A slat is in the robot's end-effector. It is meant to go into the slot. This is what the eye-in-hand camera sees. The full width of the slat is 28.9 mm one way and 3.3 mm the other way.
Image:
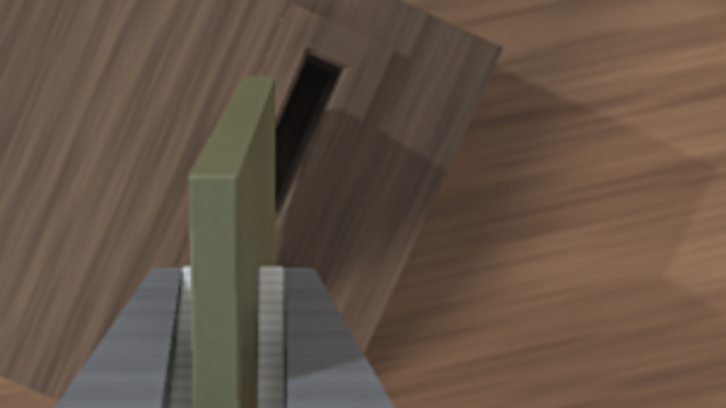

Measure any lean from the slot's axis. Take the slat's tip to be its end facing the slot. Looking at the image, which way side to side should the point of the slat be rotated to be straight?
Left
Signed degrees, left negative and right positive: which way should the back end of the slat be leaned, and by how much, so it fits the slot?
+4°
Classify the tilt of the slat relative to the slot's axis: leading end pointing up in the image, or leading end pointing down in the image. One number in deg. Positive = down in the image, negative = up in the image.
-8
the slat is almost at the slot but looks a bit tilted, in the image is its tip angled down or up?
its tip is angled up.
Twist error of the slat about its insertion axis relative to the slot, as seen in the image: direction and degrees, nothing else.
counterclockwise 24°
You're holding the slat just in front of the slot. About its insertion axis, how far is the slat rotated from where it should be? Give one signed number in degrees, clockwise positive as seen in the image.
-24°
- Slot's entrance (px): (271, 185)
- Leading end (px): (260, 209)
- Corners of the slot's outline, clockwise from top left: (308, 52), (344, 68), (235, 314), (201, 299)
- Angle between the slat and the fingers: 18°
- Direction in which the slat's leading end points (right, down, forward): [0.05, -0.30, 0.95]
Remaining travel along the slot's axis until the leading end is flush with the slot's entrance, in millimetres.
Unclear when looking along the axis: about 0 to 13 mm. A look from the side would settle it.
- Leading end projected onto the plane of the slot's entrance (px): (260, 206)
